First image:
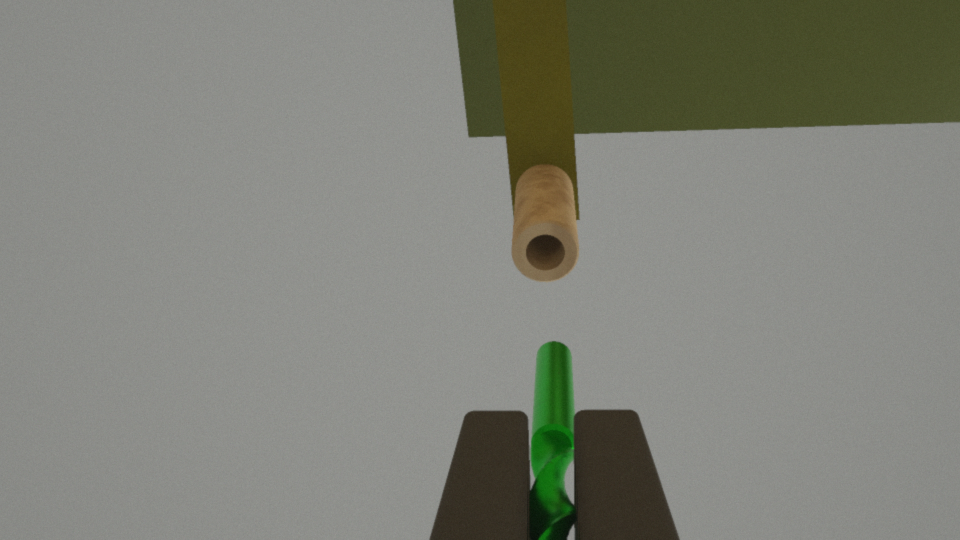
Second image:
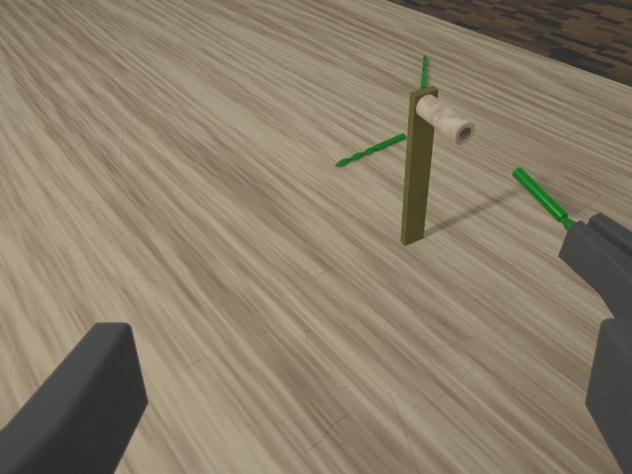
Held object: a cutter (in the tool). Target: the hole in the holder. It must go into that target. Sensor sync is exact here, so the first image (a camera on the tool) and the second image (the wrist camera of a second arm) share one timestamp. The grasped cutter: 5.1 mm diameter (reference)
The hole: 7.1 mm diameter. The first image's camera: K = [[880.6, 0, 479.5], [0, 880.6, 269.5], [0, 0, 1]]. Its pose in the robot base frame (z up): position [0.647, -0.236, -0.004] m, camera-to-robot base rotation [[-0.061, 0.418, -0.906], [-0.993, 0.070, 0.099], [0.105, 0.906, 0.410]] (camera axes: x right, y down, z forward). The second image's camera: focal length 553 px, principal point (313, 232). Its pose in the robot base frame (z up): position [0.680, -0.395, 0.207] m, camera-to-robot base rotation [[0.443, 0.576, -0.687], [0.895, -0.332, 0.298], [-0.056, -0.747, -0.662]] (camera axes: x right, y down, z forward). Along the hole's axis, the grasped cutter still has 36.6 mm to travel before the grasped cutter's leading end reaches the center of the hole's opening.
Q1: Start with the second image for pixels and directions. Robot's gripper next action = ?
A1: Tilt the cutter's tail end 8.1° up in the image and 7.5° towards the camera, pivoting on its leading end. Move the cutter 1.1 mm away from the camera. Then push it straight in.
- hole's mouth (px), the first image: (545, 252)
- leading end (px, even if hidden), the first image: (554, 356)
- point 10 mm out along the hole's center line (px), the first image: (545, 275)
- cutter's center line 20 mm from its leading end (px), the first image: (553, 410)
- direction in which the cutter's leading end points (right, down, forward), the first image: [0.08, -0.24, 0.97]
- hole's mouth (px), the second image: (465, 133)
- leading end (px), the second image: (516, 171)
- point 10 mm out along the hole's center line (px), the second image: (478, 143)
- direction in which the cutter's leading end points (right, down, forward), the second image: [-0.45, -0.71, 0.55]
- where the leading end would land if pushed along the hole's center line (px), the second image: (463, 133)
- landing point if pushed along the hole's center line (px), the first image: (551, 255)
